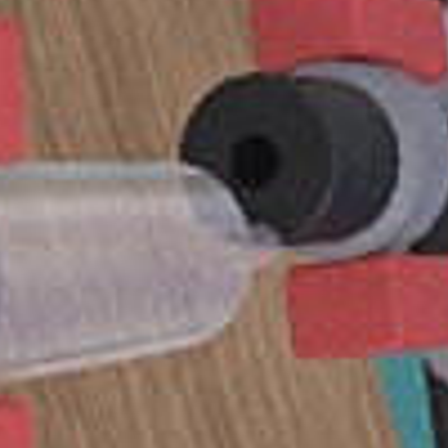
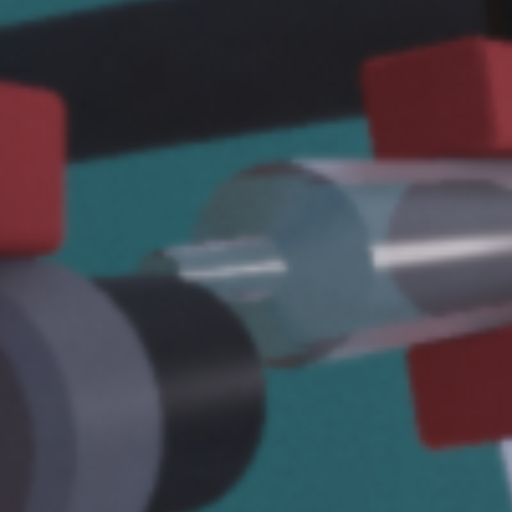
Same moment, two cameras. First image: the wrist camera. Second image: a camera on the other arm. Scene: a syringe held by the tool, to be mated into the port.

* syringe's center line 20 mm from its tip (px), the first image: x=136, y=258
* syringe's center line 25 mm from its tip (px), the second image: x=342, y=258
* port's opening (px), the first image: x=254, y=160
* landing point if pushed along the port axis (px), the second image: x=154, y=278
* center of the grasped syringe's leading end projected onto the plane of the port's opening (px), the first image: x=265, y=244
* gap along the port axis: 0.6 mm
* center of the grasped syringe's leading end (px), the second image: x=159, y=278
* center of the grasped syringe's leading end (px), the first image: x=262, y=245
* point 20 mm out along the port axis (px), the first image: x=129, y=161
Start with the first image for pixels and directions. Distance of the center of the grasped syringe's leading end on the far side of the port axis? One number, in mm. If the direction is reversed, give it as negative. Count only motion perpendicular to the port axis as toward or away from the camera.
-0.6
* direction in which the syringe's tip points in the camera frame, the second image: [-0.45, 0.05, -0.89]
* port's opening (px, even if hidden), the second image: x=161, y=394
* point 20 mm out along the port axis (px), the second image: x=313, y=365
